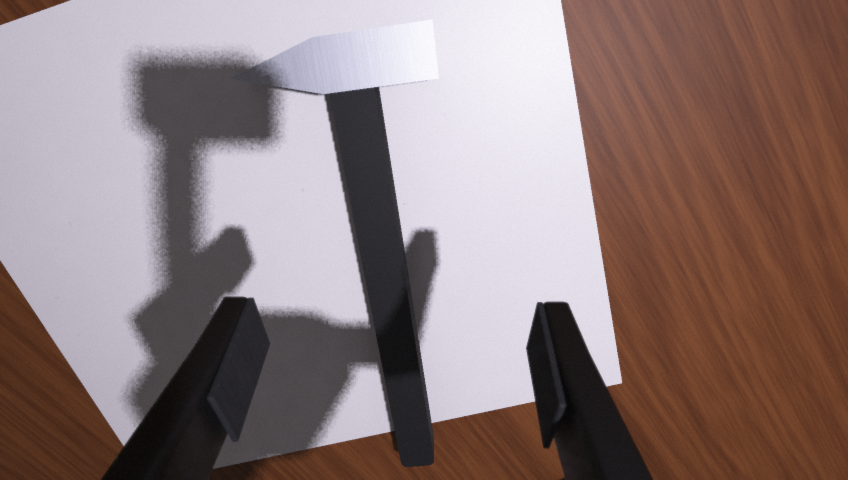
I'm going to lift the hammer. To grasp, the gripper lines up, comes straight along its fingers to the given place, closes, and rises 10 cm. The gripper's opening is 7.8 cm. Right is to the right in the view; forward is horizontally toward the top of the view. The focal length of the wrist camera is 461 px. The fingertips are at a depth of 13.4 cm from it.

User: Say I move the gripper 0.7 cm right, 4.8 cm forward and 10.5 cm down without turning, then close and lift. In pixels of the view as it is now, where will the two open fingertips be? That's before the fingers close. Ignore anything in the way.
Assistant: (343, 113) and (511, 115)

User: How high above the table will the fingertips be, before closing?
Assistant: 1.9 cm

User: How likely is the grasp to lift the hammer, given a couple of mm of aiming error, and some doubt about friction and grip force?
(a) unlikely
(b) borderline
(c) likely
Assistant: a

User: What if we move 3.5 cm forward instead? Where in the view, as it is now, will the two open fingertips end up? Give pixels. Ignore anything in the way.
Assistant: (246, 207) and (542, 211)
